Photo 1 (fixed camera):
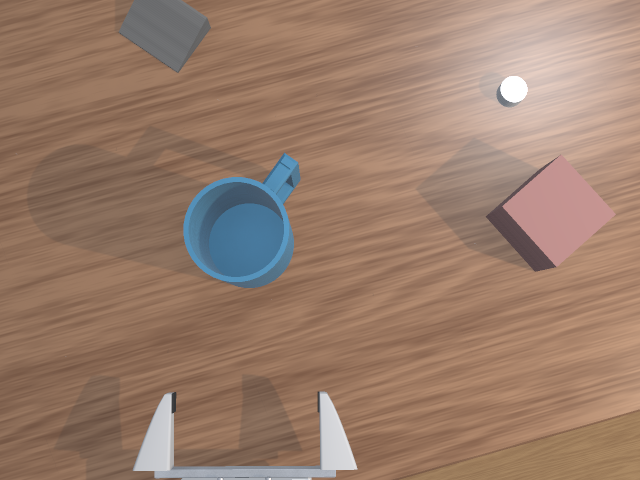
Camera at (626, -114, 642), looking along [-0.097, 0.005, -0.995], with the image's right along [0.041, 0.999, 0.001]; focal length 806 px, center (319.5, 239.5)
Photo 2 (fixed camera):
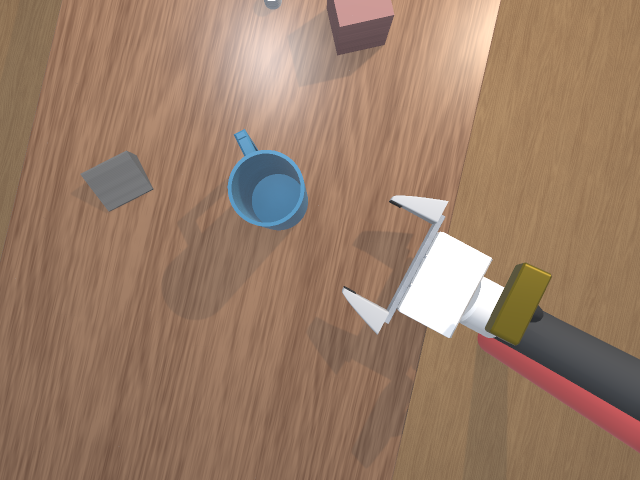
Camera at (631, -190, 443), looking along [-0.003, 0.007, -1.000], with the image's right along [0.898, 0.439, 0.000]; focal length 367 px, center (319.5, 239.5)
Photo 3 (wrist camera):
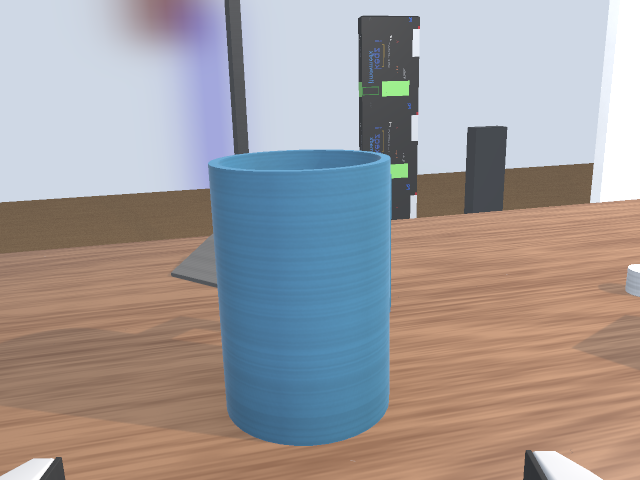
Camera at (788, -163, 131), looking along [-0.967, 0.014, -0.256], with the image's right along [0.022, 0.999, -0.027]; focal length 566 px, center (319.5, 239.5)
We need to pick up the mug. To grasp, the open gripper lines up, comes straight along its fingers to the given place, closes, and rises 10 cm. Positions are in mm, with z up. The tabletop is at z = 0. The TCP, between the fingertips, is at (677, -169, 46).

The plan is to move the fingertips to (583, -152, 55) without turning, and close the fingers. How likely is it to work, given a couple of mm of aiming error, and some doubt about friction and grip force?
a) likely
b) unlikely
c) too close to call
b

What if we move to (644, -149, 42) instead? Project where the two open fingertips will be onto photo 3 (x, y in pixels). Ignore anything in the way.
(183, 414) and (547, 408)
